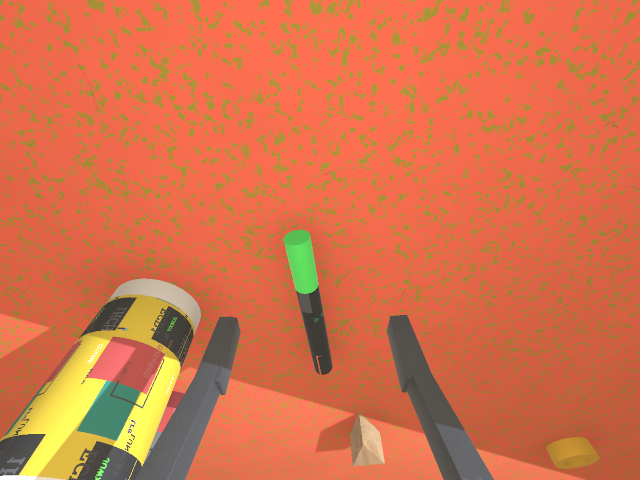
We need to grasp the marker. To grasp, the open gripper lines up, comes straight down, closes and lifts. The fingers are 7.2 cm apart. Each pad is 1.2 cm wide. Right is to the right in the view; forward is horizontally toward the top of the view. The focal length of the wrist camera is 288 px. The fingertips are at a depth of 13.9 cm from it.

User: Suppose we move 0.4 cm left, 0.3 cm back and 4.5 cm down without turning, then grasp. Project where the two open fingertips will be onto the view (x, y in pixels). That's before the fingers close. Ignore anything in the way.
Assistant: (248, 267) and (365, 266)

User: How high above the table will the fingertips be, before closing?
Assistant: 1.5 cm

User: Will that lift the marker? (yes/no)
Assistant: no

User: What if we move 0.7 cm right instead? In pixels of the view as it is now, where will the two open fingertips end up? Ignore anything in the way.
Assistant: (253, 324) and (402, 322)

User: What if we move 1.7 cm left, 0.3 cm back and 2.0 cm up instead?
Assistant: (190, 368) and (357, 366)
